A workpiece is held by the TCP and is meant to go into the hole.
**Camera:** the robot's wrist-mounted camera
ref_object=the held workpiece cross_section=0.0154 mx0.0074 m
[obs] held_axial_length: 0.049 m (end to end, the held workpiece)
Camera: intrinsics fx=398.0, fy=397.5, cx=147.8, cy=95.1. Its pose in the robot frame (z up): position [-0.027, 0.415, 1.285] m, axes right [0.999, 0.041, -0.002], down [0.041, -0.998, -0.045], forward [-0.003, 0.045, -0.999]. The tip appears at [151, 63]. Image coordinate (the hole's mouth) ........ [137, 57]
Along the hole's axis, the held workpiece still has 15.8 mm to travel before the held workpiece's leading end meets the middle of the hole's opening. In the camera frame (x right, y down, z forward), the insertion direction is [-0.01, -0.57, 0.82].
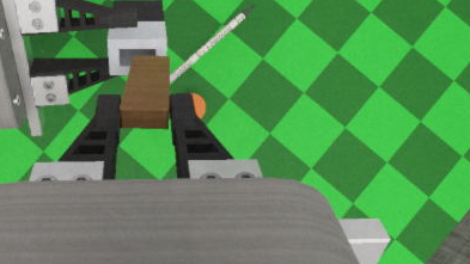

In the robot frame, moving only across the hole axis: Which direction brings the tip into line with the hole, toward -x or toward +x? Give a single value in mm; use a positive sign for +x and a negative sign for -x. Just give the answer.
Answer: -6.0

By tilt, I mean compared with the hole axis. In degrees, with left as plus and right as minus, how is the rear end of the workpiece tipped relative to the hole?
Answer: +4°

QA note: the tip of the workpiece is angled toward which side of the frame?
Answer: Right

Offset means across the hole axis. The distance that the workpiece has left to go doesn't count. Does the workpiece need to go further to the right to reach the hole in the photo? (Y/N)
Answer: N

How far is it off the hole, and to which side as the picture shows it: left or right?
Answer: 6.2 mm to the right

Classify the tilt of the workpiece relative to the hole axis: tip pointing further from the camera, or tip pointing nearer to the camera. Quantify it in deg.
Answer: Further, 9°

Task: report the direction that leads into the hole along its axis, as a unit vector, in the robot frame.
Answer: [-0.04, 0.60, -0.80]

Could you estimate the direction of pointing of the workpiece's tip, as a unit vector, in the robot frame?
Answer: [0.03, 0.47, -0.88]

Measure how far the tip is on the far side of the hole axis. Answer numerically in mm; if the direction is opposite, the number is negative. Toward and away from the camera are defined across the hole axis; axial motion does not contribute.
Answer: -5.9

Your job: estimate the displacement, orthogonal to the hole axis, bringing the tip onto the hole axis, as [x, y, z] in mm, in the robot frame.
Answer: [-6.0, -5.0, -3.5]

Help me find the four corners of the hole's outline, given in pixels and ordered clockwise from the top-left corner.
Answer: [118, 49], [155, 48], [155, 65], [119, 66]

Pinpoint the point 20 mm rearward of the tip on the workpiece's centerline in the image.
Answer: [149, 82]

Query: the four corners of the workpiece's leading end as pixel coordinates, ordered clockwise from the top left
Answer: [134, 56], [168, 56], [168, 70], [135, 69]

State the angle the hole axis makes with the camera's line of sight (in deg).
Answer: 29°

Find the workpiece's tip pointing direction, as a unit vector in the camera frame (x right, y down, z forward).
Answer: [0.05, -0.43, 0.90]

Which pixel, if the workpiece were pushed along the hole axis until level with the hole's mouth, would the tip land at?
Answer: [150, 46]

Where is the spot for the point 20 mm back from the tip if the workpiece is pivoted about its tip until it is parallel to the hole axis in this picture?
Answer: [152, 89]
